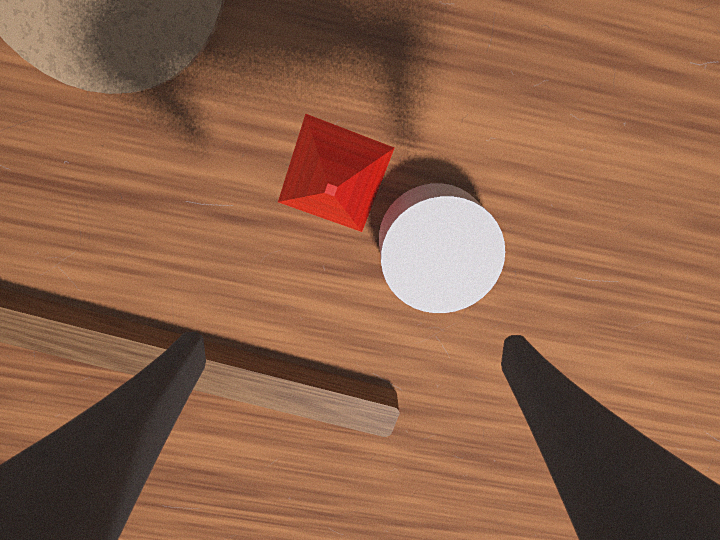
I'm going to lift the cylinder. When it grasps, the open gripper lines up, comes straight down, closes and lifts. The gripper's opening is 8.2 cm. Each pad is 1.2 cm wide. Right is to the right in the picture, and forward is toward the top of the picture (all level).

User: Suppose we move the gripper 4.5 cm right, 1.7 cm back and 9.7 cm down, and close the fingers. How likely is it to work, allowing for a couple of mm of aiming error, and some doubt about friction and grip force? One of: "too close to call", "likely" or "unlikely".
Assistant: too close to call

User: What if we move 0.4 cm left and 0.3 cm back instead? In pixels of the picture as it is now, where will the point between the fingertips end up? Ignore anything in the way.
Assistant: (340, 362)

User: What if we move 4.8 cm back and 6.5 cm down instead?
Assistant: (356, 369)

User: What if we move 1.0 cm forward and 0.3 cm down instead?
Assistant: (353, 314)

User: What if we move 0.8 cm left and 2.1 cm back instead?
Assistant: (327, 413)

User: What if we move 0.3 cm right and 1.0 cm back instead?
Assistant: (363, 382)

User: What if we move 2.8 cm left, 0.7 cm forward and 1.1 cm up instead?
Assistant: (240, 348)

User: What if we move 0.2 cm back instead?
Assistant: (353, 356)
